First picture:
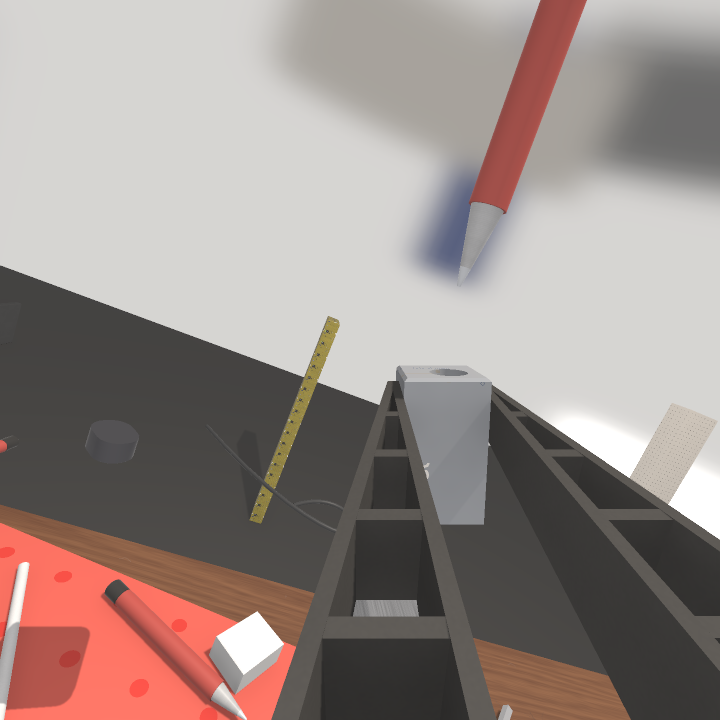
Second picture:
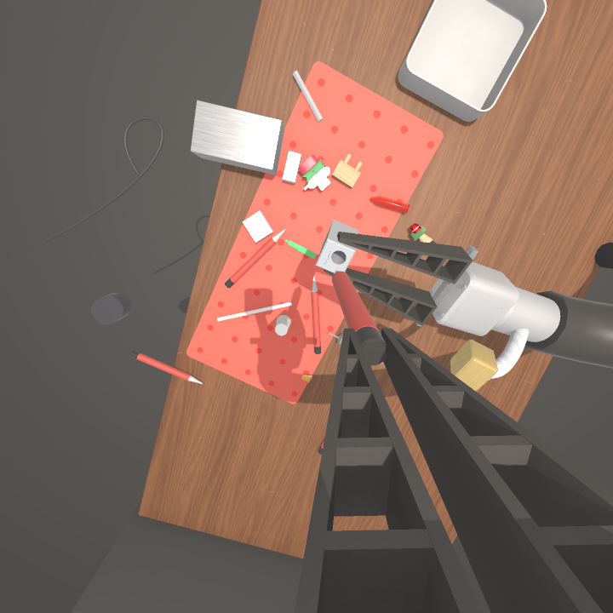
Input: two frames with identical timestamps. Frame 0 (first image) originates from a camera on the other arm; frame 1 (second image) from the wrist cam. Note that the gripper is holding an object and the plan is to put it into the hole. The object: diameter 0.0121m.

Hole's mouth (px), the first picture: (448, 372)
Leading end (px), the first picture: (458, 286)
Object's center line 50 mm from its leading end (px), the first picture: (517, 124)
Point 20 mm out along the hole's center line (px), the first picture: (450, 313)
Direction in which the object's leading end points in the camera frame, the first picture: [-0.29, 0.93, 0.24]
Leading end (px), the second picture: (336, 270)
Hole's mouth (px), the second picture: (338, 257)
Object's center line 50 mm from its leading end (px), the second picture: (344, 289)
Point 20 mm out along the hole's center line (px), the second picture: (336, 268)
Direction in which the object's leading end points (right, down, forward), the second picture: [-0.02, -0.34, 0.94]
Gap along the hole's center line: 28.9 mm
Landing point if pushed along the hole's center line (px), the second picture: (339, 255)
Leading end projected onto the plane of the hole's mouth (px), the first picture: (454, 372)
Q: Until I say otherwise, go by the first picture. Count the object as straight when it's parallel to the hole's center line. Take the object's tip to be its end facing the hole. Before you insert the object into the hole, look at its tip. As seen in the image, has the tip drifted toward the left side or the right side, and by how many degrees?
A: The left side, 18 degrees
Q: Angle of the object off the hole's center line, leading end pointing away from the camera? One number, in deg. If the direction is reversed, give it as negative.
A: 1
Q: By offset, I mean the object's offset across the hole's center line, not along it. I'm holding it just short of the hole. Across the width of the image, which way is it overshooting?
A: To the right.
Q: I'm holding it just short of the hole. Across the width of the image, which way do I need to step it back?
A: To the left.
